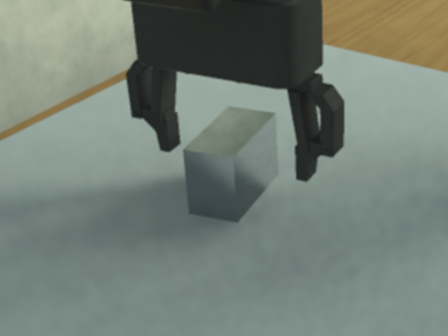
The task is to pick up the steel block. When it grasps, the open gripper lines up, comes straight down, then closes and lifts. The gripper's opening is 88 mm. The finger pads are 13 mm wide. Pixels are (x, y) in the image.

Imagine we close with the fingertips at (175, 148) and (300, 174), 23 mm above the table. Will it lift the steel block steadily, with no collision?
Yes
